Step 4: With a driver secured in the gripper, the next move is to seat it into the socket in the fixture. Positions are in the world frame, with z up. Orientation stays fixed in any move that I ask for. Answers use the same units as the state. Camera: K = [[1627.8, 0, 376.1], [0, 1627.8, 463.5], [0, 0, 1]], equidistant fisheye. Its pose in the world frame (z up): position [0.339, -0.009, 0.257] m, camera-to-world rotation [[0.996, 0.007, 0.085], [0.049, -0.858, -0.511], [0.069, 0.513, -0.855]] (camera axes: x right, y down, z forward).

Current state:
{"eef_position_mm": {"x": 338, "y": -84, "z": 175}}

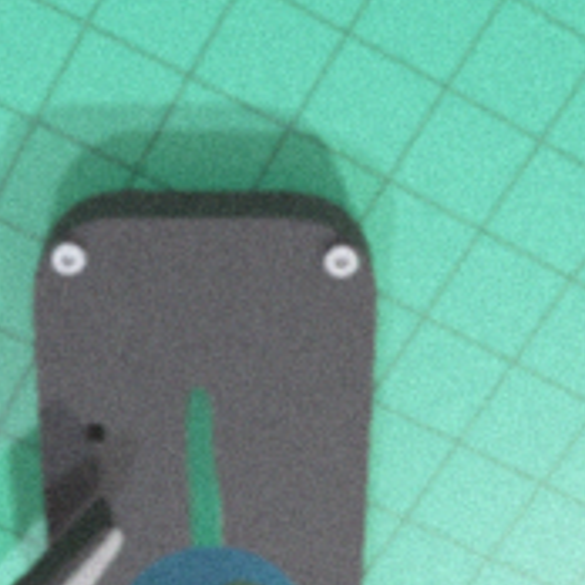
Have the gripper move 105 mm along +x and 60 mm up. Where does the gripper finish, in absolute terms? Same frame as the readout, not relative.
{"x": 443, "y": -84, "z": 235}
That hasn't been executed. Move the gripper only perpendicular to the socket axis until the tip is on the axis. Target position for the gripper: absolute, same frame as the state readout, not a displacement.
{"x": 322, "y": -112, "z": 175}
